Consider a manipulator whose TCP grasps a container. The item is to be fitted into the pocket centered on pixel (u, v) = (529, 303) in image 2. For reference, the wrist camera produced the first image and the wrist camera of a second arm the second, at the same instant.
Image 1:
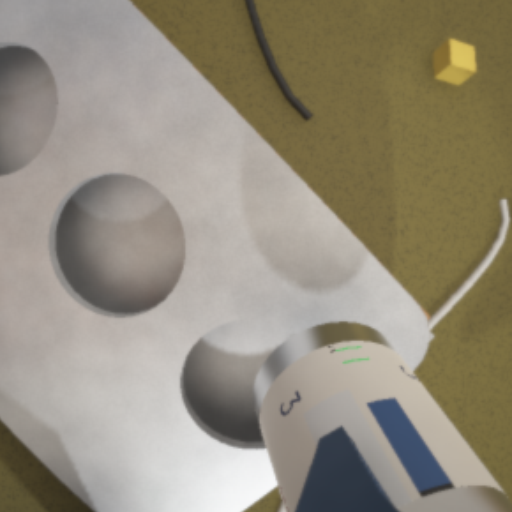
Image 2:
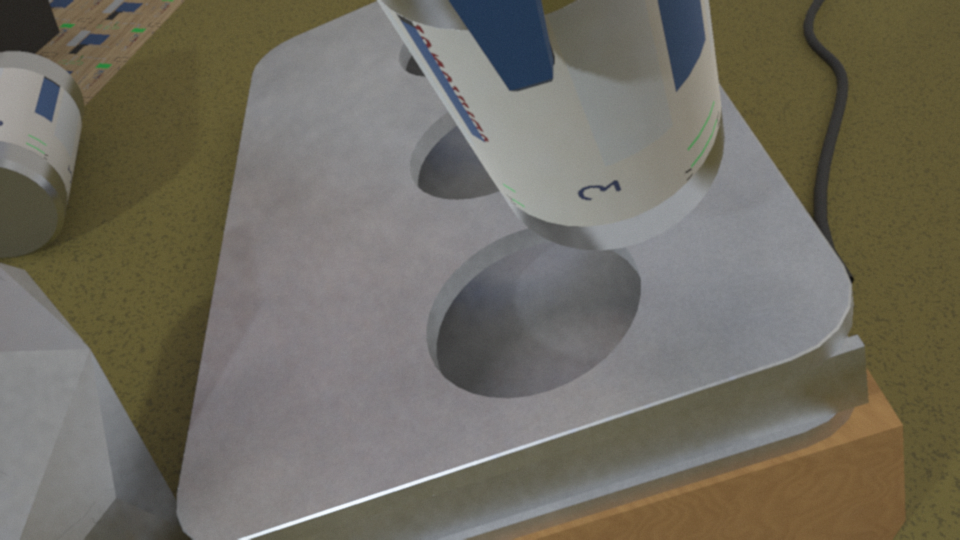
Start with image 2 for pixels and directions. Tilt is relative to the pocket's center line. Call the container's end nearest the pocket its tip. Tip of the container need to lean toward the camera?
Yes
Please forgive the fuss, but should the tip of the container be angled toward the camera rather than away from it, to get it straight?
Yes
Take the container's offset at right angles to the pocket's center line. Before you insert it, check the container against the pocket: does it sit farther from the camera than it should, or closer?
Closer
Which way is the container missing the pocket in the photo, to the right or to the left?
It's missing it to the right.
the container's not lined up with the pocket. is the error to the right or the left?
to the right
